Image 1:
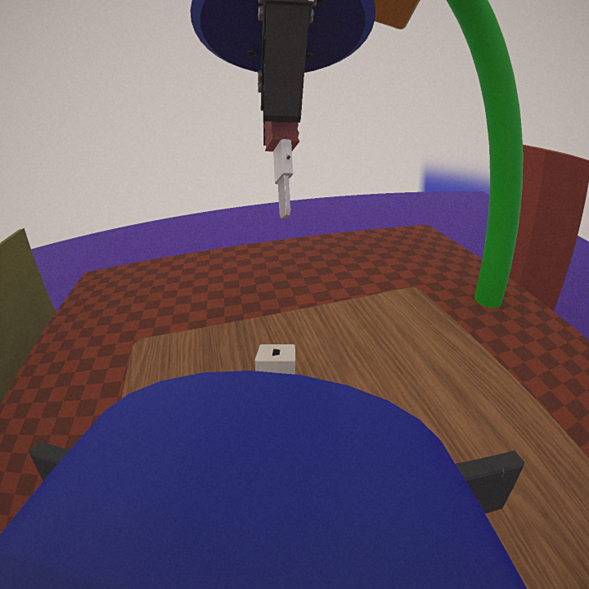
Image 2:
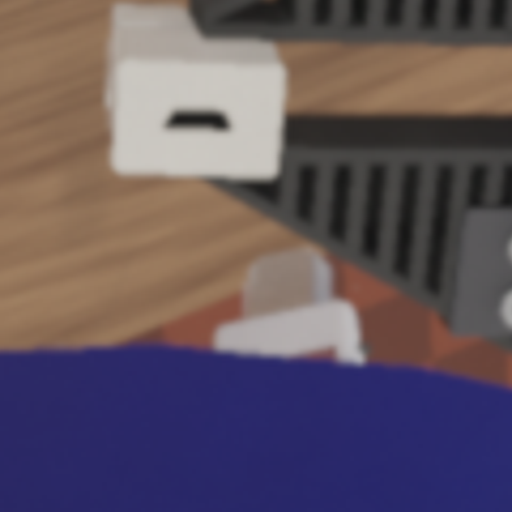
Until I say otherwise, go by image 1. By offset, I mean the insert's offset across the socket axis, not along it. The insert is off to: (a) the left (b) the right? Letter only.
b
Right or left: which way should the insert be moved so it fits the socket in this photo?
left
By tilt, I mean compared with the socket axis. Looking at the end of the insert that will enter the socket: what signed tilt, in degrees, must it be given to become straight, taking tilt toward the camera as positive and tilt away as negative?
-8°
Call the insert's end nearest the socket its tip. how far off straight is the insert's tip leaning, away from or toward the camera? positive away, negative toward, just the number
-8°
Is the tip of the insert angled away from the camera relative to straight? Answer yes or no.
no
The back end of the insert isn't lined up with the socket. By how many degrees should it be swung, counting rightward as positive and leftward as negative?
+3°
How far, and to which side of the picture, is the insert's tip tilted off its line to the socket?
3° to the right
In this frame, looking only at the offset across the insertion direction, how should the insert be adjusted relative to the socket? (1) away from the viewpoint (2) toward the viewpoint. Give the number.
1
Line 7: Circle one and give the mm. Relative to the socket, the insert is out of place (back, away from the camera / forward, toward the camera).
Forward, toward the camera, 3.3 mm
